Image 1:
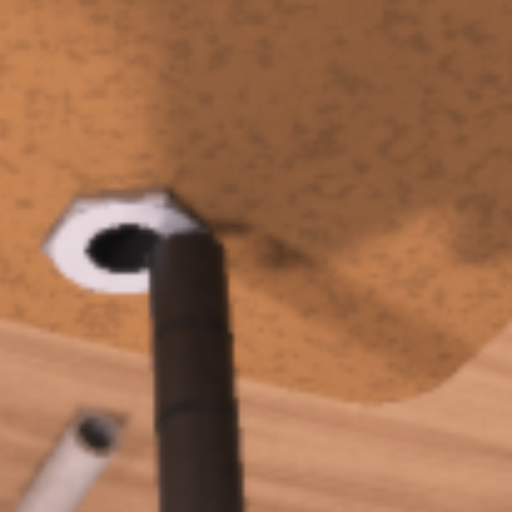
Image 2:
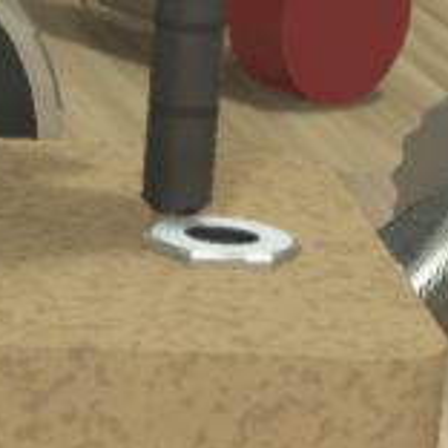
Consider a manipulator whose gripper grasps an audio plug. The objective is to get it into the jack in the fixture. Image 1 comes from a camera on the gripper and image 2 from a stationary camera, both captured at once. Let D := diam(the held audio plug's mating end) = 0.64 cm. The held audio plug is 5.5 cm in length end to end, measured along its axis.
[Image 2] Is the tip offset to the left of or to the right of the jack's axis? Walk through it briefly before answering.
Tip at (175, 209), jack at (222, 235)
Gap along the axis ≈ 1.3 mm
Pushed straight in, it lands at (174, 223)
Its miss has a component of 48.2 px left
Scale that way ≈ 11.23 px/mm
Offset = 48.2 / 11.23 = 4.3 mm
Answer: left
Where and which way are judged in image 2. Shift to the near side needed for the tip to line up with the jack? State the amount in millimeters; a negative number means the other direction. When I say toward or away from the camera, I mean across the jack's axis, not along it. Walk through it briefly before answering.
Image 2: tip at (175, 209), jack at (222, 235)
Image 1: tip at (186, 246), jack at (127, 249)
Let g be the gap along the axis, d the offset away from image 2's camera, and s the offset to the right in image 2
s ≈ -4.3 mm
In image 2 it looks 1.9 mm out along the axis: 0.97 g + 0.25 d = 1.9
In image 1 it looks 4.8 mm across the axis (right is positive): 0.8 d - 0.6 s = 4.8
Solving: g = 1.2 mm, d = 2.8 mm
Answer: 2.8
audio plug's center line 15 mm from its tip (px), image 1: (195, 403)
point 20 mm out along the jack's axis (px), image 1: (134, 460)
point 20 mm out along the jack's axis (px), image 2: (239, 12)
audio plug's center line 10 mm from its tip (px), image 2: (184, 99)
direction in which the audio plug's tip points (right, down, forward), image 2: [-0.09, 0.92, 0.37]
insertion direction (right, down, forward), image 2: [-0.09, 0.92, 0.37]
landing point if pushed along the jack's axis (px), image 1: (185, 233)
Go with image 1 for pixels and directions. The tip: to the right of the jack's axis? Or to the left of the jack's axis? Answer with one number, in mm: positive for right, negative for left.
4.8
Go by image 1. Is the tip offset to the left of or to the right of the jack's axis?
right
